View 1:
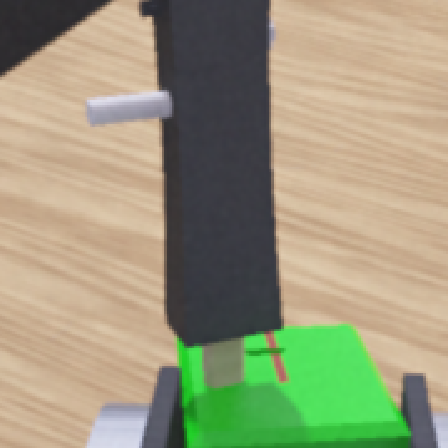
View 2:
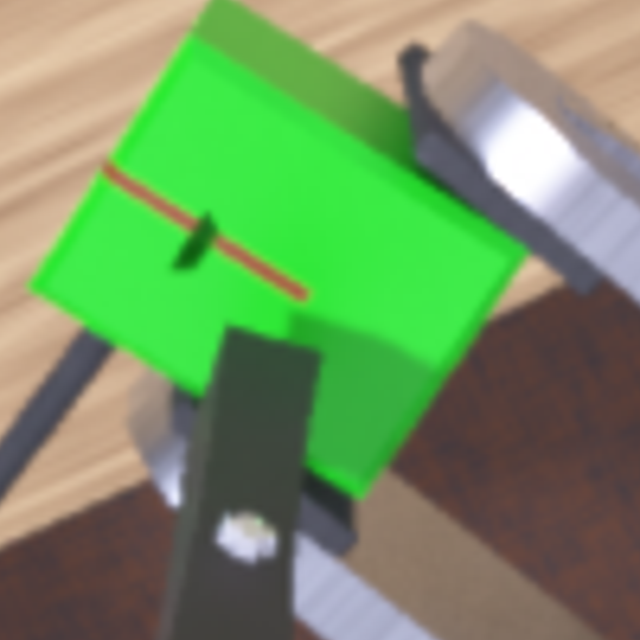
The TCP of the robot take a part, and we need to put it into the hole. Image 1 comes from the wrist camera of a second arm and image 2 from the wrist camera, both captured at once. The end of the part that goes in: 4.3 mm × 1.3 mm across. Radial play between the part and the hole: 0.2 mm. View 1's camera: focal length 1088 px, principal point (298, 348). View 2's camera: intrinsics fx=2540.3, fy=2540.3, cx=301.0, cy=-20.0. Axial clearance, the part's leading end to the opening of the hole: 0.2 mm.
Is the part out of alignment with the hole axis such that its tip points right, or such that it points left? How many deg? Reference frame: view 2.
3 degrees left
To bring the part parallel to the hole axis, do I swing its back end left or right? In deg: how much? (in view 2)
3 degrees left
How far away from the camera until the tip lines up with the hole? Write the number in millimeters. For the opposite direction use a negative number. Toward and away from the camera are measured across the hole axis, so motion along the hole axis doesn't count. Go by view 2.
-6
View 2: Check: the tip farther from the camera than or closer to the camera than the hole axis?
farther
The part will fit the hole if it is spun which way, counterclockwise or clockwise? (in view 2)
clockwise
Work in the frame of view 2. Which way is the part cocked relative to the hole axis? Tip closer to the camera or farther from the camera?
closer
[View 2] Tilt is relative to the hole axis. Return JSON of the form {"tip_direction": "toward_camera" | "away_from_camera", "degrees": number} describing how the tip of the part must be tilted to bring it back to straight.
{"tip_direction": "away_from_camera", "degrees": 2}
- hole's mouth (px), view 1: (264, 351)
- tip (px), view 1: (226, 382)
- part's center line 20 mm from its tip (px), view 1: (217, 179)
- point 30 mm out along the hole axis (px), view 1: (263, 47)
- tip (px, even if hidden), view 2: (258, 367)
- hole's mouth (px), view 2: (196, 246)
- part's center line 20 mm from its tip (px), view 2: (237, 510)
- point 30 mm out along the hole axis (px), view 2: (124, 416)
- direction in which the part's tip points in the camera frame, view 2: [0.04, -0.24, 0.97]
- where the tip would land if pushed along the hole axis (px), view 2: (258, 366)
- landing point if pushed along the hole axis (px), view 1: (226, 384)
